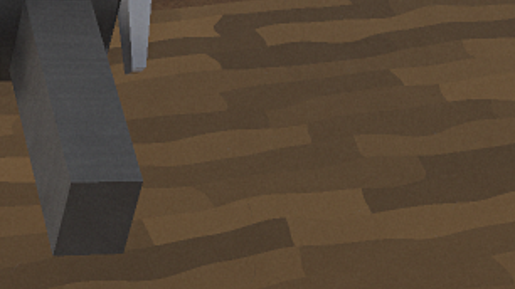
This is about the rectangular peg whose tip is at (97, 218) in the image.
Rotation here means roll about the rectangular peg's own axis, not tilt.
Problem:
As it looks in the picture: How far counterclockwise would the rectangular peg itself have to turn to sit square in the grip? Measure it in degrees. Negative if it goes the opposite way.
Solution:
6
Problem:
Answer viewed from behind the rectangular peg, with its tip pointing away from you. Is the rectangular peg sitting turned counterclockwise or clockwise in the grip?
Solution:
Counterclockwise
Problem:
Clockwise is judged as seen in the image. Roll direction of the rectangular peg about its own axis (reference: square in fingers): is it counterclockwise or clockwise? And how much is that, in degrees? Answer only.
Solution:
Clockwise, 6°
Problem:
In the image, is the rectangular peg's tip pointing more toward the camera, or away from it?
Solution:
Toward
